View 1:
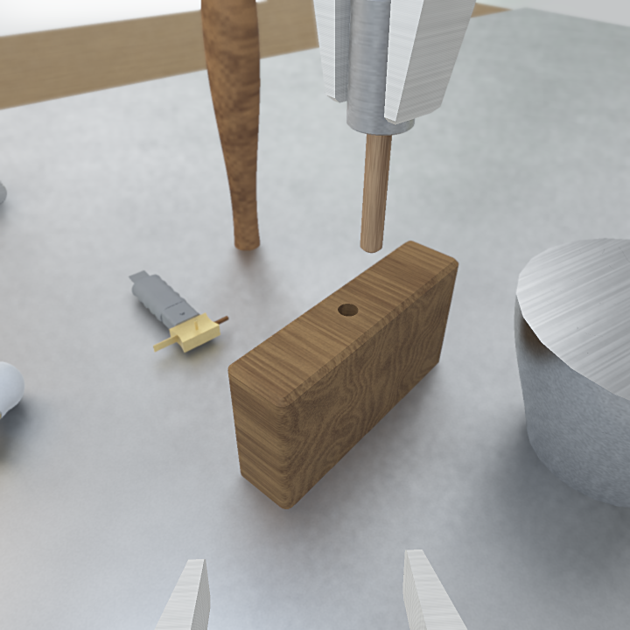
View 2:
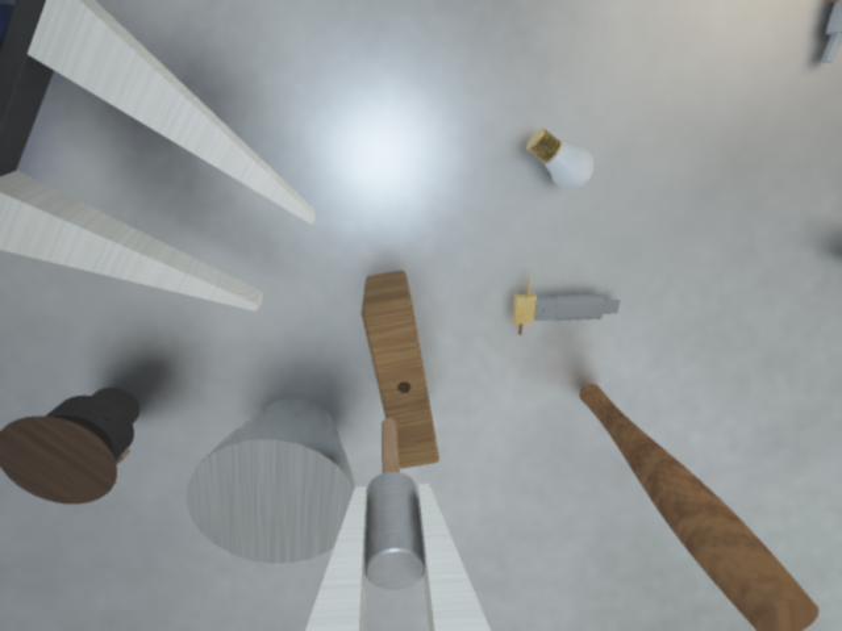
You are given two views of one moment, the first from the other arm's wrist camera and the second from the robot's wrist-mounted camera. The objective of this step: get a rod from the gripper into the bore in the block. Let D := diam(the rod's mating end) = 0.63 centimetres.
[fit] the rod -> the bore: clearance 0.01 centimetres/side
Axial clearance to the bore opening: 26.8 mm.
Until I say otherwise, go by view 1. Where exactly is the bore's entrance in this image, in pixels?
(348, 309)

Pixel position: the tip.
(370, 249)

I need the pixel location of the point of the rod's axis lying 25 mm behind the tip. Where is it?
(377, 165)

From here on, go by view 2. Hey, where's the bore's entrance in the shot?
(404, 387)

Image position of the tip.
(388, 422)

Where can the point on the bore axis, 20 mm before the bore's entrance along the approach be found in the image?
(406, 412)

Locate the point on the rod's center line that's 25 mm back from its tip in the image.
(390, 466)

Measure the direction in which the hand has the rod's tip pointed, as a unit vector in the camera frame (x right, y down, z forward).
[-0.05, -0.39, 0.92]

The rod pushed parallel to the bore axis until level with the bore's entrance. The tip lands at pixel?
(387, 387)

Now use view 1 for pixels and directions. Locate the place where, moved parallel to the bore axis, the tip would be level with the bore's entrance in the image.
(364, 322)

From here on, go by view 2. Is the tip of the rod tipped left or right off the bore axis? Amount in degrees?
left, 0.7°

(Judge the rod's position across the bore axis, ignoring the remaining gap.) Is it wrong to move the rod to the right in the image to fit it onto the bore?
No

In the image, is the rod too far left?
Yes

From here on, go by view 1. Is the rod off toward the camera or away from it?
toward

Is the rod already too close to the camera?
Yes
